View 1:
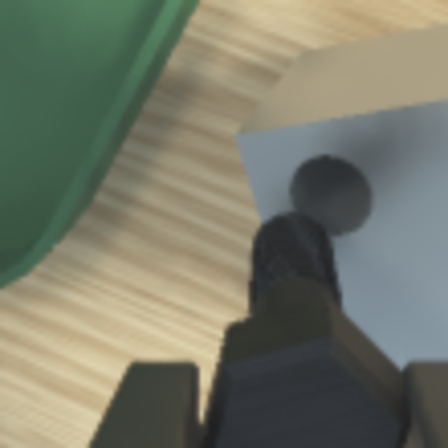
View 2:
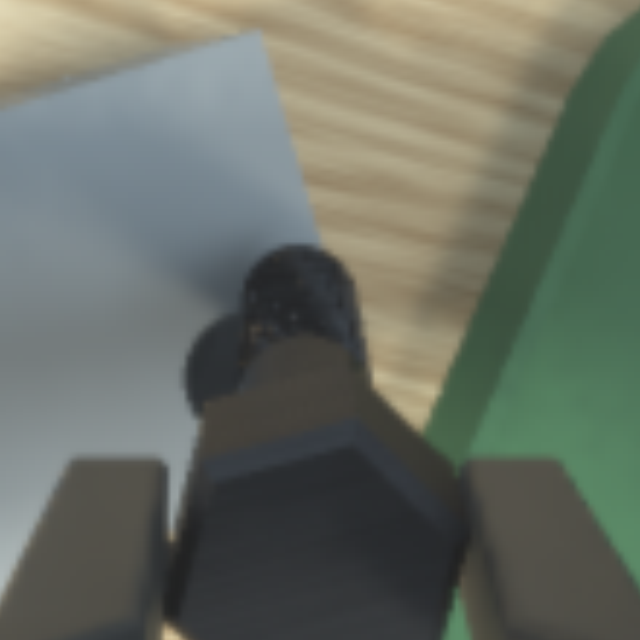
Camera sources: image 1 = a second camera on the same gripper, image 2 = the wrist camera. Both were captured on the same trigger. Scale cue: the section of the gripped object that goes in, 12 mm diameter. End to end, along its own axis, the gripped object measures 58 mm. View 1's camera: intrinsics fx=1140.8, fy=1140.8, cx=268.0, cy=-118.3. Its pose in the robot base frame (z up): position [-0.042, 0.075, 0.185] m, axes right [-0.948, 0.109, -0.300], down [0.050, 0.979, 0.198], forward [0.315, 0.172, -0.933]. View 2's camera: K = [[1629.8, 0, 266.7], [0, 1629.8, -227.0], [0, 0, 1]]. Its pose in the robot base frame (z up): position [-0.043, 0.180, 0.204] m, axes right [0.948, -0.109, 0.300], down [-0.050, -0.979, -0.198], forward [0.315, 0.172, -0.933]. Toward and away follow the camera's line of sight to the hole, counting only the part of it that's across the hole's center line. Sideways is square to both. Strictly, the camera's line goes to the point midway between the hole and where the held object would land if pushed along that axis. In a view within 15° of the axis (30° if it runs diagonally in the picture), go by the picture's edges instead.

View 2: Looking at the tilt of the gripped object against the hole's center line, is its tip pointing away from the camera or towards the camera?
away
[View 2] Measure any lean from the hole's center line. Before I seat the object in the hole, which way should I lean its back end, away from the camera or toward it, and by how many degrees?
Away from the camera, by 12 degrees.
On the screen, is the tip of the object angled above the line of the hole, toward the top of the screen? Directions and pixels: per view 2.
Yes
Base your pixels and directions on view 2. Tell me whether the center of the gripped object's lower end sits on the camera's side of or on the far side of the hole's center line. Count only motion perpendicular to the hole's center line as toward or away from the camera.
far side
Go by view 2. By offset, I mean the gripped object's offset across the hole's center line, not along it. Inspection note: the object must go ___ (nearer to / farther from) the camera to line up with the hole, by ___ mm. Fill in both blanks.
Nearer to, 1 mm
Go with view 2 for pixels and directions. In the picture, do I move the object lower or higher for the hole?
Move it lower in the picture.
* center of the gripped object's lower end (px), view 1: (291, 251)
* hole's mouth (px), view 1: (330, 195)
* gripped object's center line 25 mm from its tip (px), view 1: (296, 317)
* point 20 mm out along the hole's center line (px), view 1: (292, 266)
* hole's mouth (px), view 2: (243, 375)
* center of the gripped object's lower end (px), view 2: (299, 299)
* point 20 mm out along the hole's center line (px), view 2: (306, 408)
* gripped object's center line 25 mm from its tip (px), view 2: (304, 393)
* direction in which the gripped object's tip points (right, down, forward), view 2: [0.00, 0.00, 1.00]
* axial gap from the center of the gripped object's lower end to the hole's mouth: 4 mm
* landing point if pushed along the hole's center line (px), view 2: (287, 295)
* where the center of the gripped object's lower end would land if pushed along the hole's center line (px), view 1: (299, 238)
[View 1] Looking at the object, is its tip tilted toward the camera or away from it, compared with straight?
away
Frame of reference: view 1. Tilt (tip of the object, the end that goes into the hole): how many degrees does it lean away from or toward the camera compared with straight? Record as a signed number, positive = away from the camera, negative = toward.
19°
